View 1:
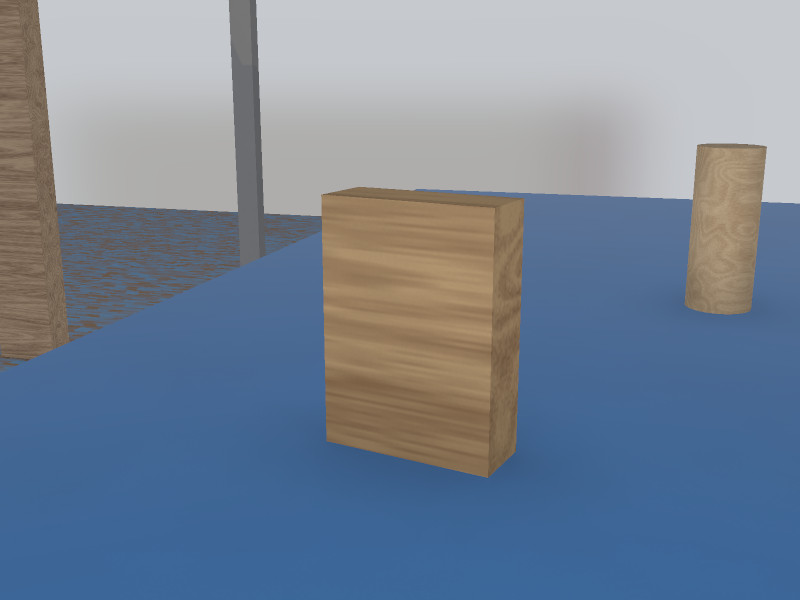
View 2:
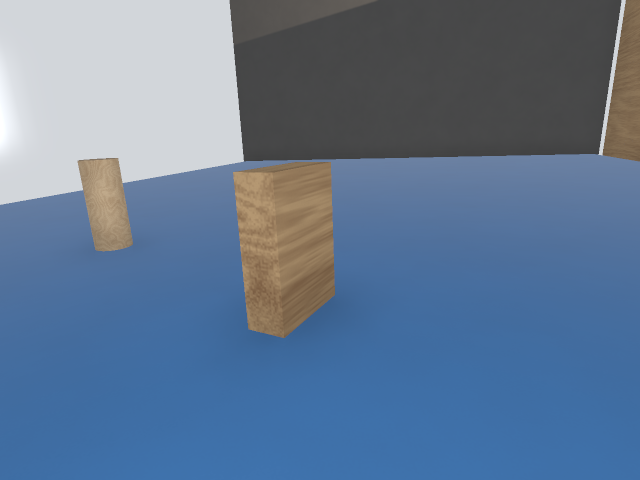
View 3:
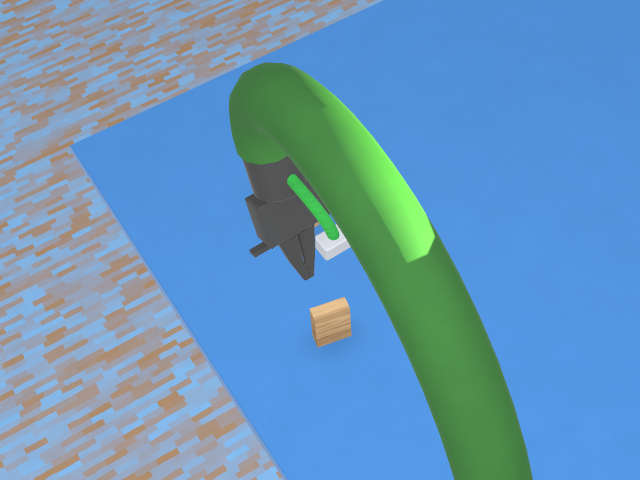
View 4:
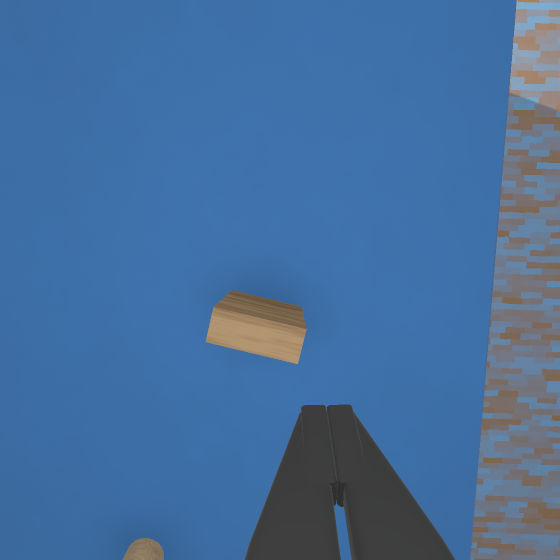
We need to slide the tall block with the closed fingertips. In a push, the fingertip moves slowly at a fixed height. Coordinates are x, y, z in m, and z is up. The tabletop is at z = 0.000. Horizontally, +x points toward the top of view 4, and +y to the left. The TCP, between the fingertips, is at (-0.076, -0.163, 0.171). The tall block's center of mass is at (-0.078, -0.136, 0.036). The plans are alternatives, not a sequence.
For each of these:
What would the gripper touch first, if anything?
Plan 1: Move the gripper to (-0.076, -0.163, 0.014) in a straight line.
The tall block
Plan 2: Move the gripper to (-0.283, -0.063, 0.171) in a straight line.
Nothing
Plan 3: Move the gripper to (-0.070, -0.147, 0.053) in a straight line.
The tall block
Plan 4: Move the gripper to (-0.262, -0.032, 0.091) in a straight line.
Nothing
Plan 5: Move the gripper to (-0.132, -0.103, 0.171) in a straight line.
Nothing
